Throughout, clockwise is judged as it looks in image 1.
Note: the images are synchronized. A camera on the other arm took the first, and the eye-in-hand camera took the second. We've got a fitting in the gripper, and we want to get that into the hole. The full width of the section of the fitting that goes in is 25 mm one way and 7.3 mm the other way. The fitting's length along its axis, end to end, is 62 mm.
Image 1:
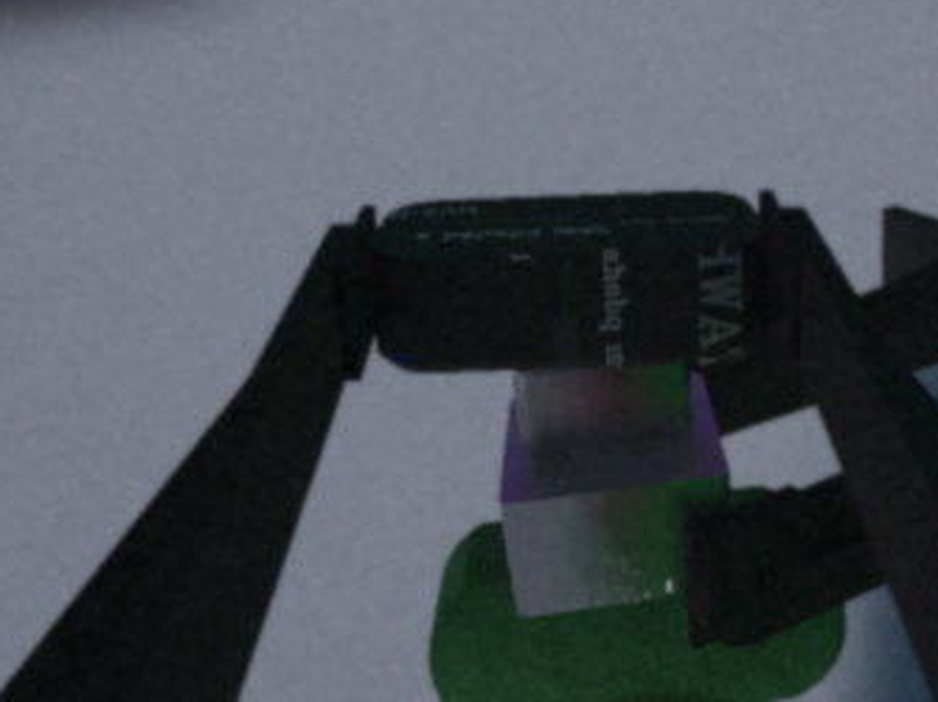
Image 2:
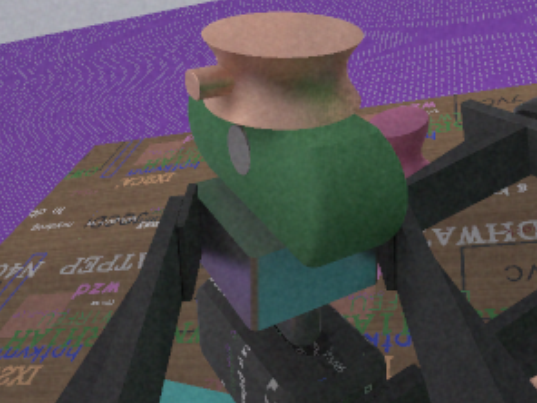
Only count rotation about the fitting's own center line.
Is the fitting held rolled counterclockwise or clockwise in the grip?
clockwise
